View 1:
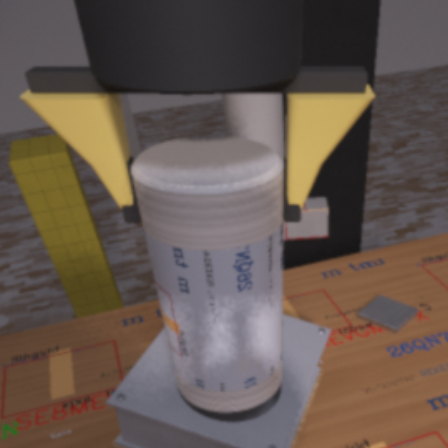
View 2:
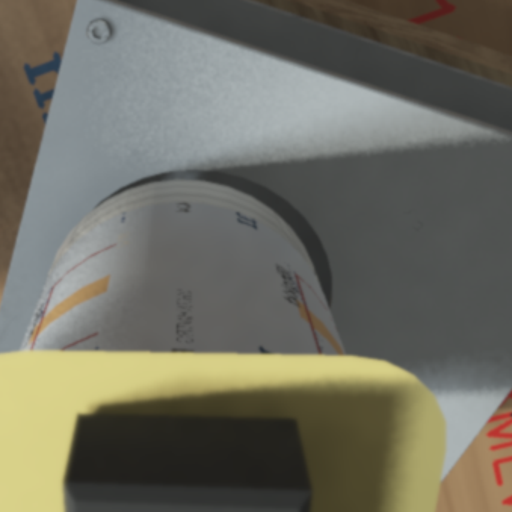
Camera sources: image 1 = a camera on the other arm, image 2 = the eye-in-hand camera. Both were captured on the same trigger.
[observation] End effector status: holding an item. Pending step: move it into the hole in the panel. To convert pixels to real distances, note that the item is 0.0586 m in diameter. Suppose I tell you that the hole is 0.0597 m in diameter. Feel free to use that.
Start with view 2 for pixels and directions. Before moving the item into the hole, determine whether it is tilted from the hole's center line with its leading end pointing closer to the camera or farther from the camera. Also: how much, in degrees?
8° farther

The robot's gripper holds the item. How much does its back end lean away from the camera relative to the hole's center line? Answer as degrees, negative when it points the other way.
-8

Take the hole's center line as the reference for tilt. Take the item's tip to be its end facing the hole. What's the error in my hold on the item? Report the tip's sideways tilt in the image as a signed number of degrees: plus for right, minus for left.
-3°
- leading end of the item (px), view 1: (230, 377)
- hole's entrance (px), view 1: (230, 382)
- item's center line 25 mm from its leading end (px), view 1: (226, 341)
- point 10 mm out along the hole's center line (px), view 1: (231, 369)
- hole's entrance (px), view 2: (193, 294)
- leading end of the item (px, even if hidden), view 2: (179, 308)
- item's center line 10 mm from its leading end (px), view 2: (179, 328)
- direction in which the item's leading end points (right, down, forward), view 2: [0.10, -0.44, 0.89]
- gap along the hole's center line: 6.1 mm
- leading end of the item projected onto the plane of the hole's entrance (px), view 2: (181, 293)
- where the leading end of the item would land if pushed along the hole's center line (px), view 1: (229, 385)
